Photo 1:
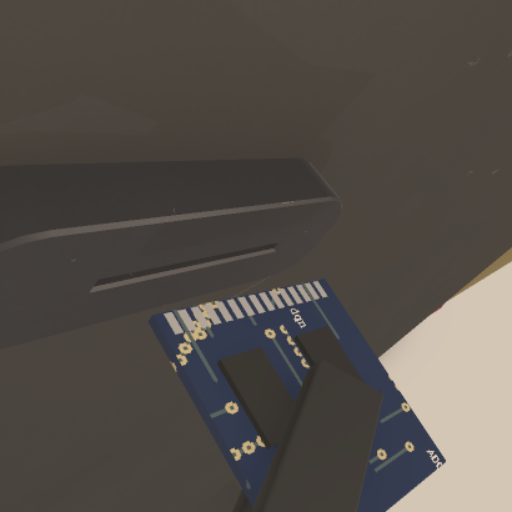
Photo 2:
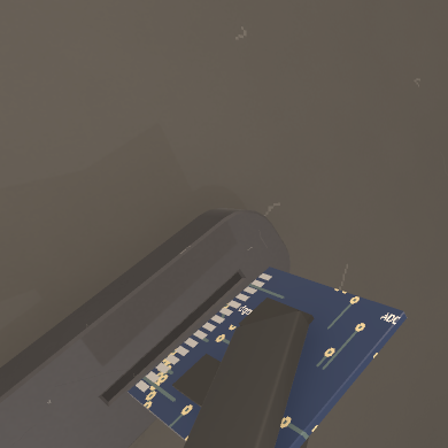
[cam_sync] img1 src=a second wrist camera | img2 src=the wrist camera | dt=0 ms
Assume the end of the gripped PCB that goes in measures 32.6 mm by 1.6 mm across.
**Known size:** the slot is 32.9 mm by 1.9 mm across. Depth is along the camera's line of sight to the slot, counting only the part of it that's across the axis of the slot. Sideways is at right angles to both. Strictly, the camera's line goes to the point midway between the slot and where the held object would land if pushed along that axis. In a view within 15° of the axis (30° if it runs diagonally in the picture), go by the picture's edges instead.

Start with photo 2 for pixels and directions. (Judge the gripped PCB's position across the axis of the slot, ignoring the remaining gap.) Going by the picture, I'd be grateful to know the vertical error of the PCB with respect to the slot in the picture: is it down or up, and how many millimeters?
Up, 2.5 mm
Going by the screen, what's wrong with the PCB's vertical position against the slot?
It's high
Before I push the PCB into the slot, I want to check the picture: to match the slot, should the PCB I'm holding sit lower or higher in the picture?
lower
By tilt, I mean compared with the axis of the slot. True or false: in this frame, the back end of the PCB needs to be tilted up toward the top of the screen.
True
